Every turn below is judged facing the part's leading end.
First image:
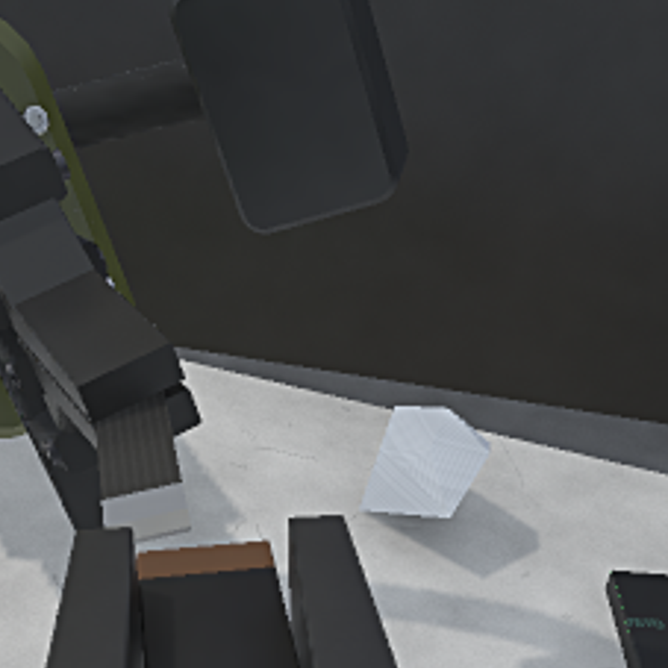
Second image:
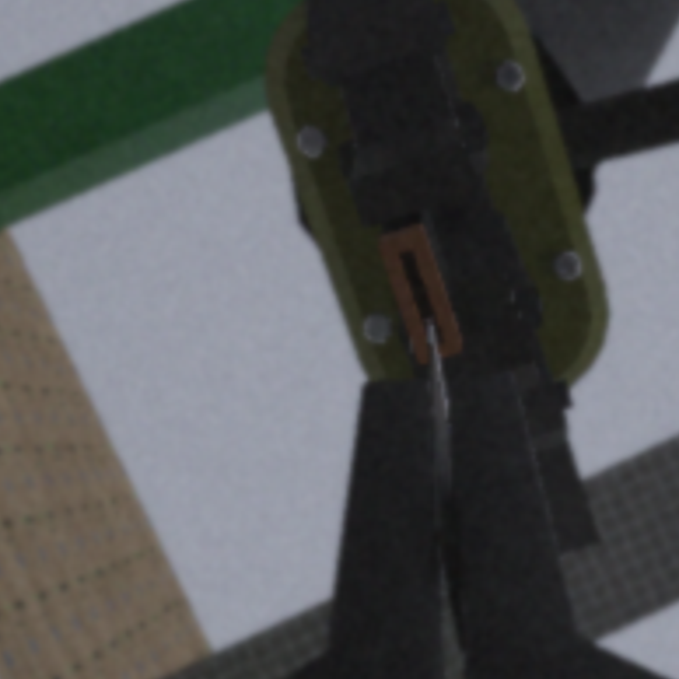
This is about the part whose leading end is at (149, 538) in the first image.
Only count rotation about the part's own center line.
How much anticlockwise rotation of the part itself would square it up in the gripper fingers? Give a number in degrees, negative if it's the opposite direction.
+7
